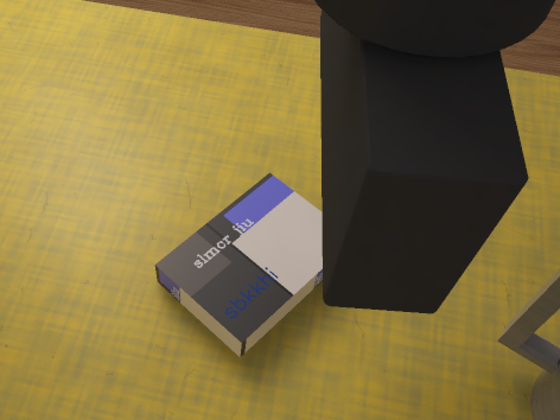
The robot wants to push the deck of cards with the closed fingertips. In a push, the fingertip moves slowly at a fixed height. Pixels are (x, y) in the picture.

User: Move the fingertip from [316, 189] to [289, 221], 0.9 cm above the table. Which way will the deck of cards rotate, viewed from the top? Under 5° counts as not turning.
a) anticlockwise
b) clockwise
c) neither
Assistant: c
